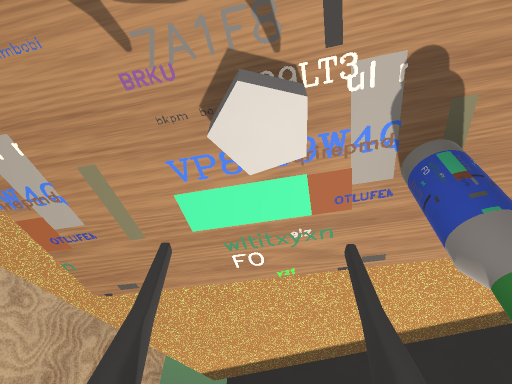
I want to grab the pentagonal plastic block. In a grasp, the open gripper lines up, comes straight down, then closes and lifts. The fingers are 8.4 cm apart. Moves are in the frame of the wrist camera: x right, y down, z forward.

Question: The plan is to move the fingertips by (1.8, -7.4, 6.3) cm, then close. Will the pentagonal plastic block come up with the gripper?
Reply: No
